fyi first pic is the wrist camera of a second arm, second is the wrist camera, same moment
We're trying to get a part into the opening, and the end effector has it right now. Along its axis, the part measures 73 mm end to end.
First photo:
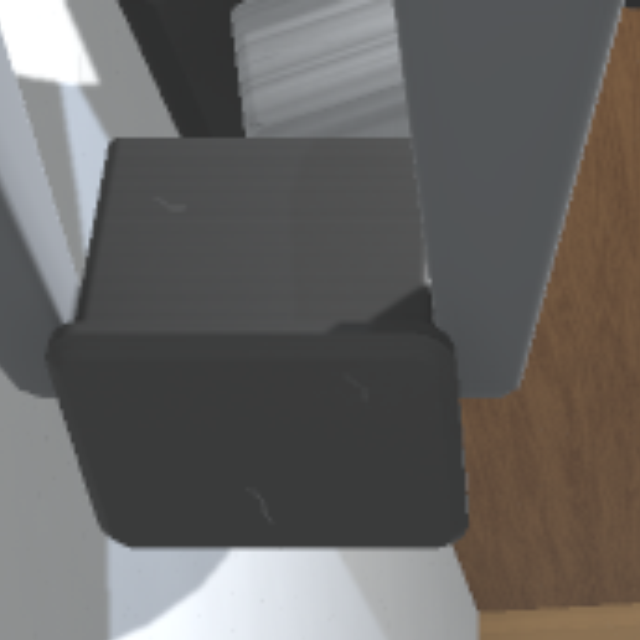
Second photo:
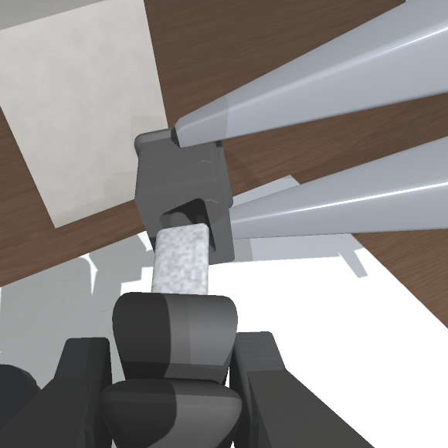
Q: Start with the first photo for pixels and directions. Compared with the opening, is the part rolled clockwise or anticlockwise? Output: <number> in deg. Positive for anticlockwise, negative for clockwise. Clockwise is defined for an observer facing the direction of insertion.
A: -13
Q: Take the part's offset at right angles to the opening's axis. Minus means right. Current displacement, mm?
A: -5.2 mm
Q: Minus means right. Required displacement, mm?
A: 5.2 mm
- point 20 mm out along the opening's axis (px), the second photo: (189, 297)
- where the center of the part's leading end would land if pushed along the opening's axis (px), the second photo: (182, 213)
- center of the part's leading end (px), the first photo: (365, 155)
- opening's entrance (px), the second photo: (187, 230)
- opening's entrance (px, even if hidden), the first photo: (291, 239)
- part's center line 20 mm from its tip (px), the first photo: (341, 27)
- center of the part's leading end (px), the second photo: (182, 246)
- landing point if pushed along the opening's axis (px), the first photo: (357, 240)
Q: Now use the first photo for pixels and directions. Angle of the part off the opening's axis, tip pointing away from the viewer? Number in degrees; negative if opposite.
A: -7
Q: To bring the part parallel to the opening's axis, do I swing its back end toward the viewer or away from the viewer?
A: toward
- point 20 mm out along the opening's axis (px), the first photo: (309, 80)
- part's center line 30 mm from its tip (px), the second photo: (174, 388)
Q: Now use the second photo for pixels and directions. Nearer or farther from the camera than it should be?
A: nearer
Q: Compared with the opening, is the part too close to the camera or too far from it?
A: Too close
